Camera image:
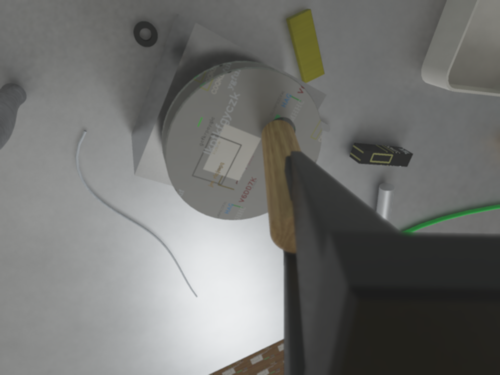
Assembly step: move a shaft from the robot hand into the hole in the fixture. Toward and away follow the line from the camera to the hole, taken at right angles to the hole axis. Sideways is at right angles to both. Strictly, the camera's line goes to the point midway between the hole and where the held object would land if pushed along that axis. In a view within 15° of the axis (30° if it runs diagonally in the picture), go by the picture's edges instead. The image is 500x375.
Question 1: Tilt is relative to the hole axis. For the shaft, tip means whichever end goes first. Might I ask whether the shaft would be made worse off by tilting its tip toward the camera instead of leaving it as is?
No
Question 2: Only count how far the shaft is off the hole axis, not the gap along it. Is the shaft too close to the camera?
Yes.
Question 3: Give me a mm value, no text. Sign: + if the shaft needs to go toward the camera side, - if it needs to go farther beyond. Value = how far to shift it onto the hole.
-1.9
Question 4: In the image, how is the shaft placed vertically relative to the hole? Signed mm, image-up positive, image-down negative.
-1.9 mm
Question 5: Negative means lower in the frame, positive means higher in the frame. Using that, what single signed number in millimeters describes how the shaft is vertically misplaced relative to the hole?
-1.9 mm
